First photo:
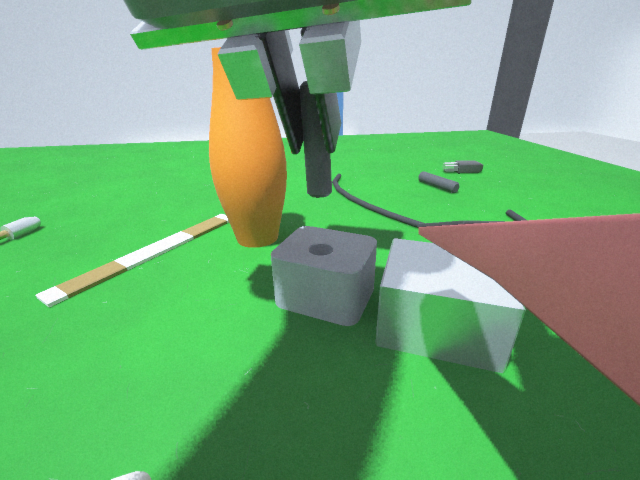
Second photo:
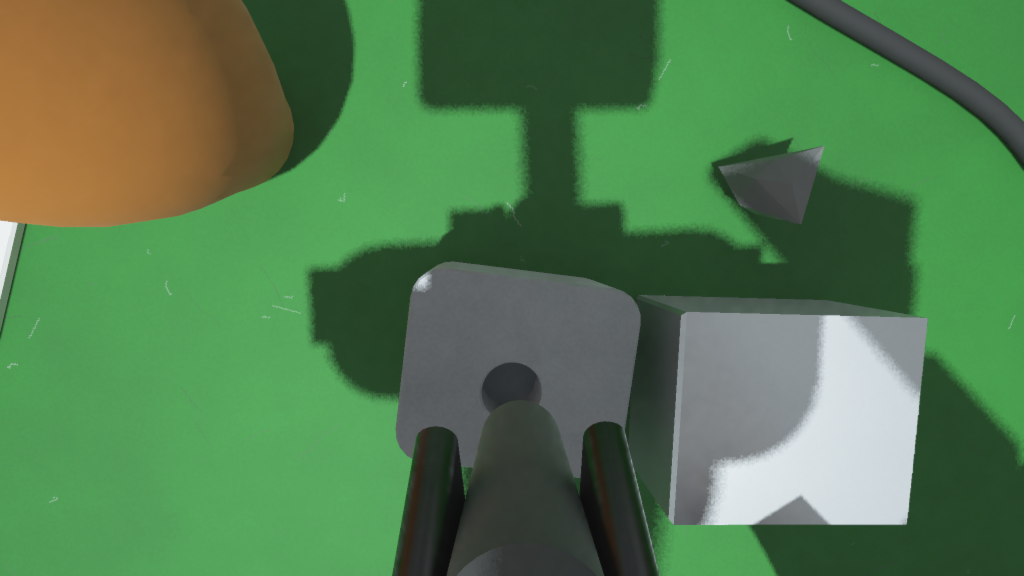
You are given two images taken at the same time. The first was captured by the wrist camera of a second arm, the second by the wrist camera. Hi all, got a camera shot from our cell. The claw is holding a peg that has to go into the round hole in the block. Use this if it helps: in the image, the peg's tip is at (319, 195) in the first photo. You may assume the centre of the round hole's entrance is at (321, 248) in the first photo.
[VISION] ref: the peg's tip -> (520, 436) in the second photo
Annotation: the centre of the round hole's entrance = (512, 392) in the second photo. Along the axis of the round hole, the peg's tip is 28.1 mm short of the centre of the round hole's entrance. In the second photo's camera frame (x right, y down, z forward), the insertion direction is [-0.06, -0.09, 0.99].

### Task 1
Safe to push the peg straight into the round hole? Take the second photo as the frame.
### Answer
Not yet. Swing the peg's back end 2.8 degrees right and 6.3 degrees to the far side, pivoting on its tip. Shift the peg 1.4 mm to the far side. Then push it straight in.
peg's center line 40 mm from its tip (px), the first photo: (314, 104)
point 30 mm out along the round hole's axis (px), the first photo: (320, 192)
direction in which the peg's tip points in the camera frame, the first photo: [0.06, 0.93, 0.35]
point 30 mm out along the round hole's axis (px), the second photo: (524, 449)
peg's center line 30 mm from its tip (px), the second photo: (523, 520)
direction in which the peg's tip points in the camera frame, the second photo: [0.01, 0.01, 1.00]
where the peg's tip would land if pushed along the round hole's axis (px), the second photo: (509, 386)
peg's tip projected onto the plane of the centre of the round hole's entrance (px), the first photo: (320, 247)

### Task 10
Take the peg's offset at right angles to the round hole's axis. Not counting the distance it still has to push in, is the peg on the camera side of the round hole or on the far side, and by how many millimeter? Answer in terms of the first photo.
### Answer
On the far side, 1.4 mm.

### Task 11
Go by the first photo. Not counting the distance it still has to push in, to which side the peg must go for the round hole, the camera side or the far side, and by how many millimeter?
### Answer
To the camera side, 1.4 mm.
